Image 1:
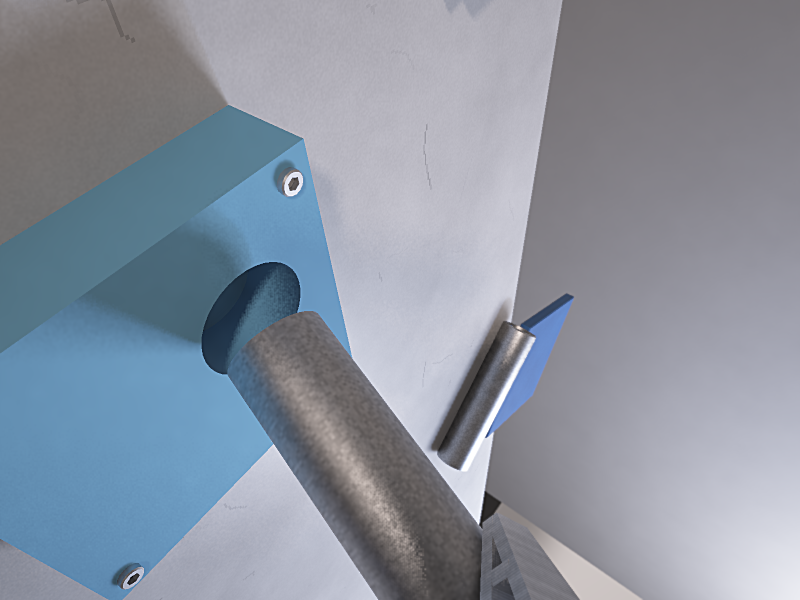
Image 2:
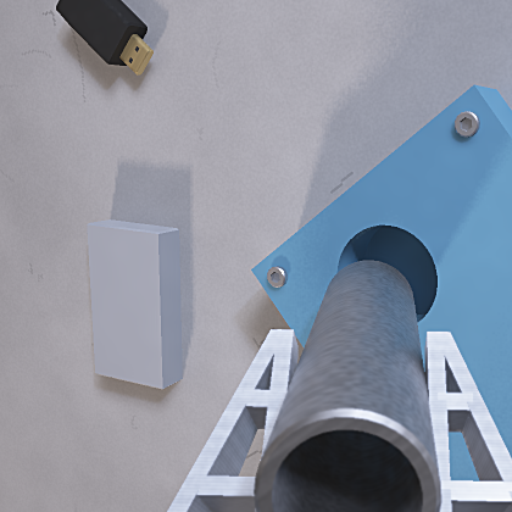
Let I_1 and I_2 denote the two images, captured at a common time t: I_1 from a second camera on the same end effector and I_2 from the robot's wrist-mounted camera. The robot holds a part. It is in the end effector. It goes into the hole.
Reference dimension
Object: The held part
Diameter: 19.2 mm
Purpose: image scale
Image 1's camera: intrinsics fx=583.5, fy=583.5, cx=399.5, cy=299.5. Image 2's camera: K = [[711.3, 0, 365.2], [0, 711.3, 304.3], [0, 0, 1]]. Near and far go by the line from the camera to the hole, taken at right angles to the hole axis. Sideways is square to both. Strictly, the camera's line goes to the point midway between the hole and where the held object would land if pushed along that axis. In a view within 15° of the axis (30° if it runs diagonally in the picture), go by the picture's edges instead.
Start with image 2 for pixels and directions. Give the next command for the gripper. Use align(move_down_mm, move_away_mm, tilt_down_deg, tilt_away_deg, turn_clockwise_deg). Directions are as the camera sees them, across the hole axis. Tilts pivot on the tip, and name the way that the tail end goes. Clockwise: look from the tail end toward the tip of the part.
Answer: align(-3.2, -1.9, -11, 19, 0)
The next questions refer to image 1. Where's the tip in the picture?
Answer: (275, 346)
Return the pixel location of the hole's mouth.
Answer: (254, 319)
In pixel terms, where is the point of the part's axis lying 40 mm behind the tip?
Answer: (412, 537)
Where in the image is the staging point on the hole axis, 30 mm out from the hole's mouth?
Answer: (373, 400)
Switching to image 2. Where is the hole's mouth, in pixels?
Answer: (386, 279)
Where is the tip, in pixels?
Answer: (369, 304)
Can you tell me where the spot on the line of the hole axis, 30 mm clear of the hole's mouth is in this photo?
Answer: (326, 309)
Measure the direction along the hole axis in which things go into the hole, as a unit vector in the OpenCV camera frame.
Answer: [0.40, -0.22, 0.89]
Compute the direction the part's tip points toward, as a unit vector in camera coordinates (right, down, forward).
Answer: [0.03, -0.24, 0.97]
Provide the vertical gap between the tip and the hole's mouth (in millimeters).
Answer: 10 mm
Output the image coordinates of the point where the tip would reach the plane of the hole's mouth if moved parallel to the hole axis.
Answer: (385, 295)
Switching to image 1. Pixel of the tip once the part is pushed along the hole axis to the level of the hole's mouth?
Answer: (240, 321)
